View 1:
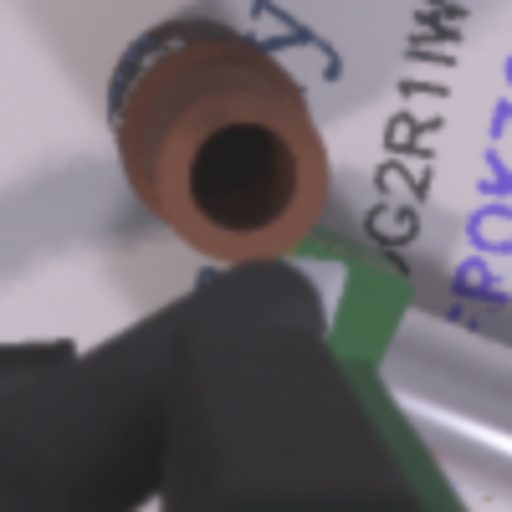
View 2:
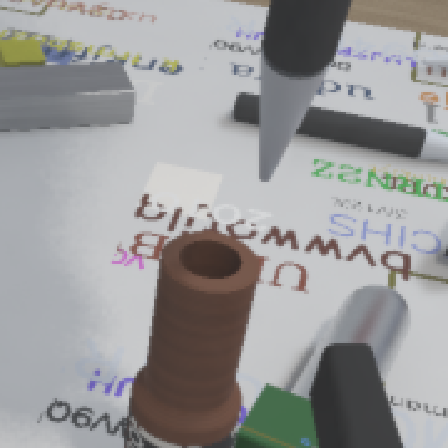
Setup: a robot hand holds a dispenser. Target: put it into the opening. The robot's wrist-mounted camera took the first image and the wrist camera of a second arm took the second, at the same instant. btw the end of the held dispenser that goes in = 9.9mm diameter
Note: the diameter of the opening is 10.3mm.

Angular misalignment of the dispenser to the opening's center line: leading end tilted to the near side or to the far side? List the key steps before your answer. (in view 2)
If it were straight, the dispenser would be seen about 59° from end-on
It's seen about 40° from end-on
Its back end leans 59 - 40 = 19° to the near side, so its leading end points to the far side
Answer: far side

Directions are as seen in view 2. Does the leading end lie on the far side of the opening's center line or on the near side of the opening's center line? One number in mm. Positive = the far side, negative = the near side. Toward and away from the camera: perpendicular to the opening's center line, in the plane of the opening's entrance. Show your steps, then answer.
Leading end at x=264, y=176, opening at x=210, y=259
Gap along the axis ≈ 11.7 mm
Pushed straight in, it lands at x=252, y=237
Its miss has a component of 28.8 px to the far side
Scale that way ≈ 3.52 px/mm
Offset = 28.8 / 3.52 = 8.2 mm
Answer: 8.2

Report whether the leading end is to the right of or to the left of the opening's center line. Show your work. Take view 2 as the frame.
Leading end at x=264, y=176, opening at x=210, y=259
Gap along the axis ≈ 11.7 mm
Pushed straight in, it lands at x=252, y=237
Its miss has a component of 36.5 px right
Scale that way ≈ 6.07 px/mm
Offset = 36.5 / 6.07 = 6.0 mm
Answer: right
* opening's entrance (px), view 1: x=243, y=177
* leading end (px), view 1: x=335, y=271
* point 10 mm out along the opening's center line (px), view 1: x=253, y=191
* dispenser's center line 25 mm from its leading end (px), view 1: x=270, y=317
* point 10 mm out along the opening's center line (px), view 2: x=219, y=207
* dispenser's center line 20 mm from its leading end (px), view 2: x=288, y=85
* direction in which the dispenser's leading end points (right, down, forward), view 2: [0.00, 0.43, 0.90]
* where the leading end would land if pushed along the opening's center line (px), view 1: x=319, y=251

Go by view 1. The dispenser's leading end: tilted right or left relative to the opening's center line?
right

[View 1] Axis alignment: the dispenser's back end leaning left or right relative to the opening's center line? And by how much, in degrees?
19° left
